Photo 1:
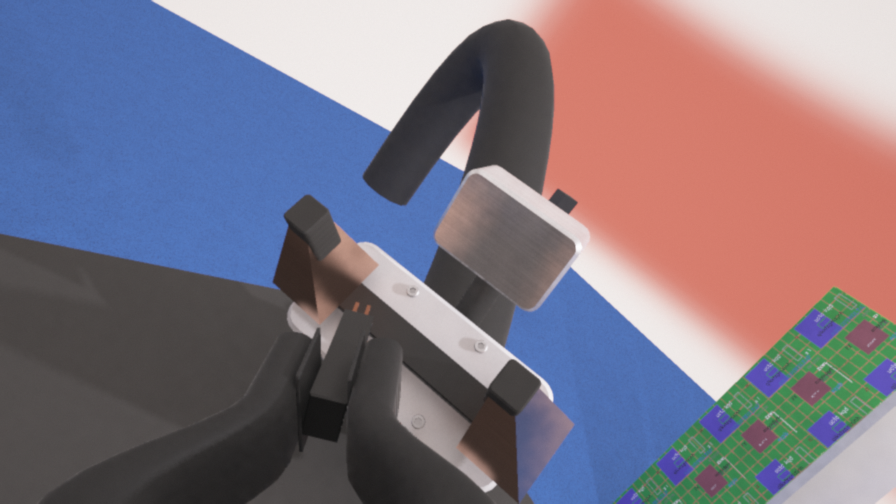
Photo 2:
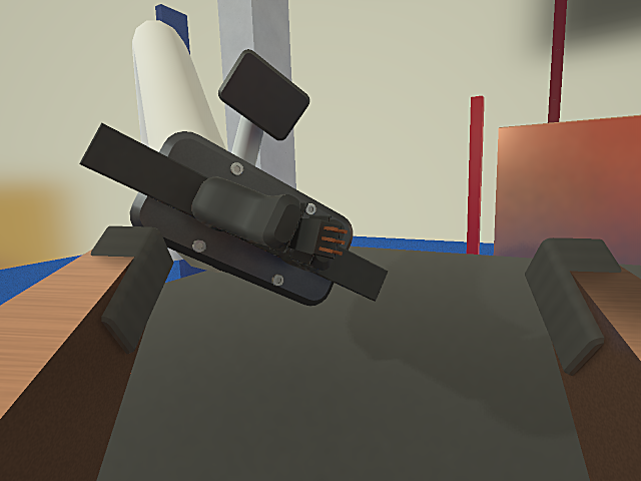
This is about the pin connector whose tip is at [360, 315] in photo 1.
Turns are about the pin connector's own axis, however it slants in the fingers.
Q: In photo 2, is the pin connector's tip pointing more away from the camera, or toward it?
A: Toward
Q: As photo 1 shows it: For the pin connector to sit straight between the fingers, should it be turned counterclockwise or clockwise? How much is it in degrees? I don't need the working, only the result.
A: 12 degrees counterclockwise
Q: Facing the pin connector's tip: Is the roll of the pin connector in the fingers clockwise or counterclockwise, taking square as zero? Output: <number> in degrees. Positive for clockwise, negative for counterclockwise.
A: -12
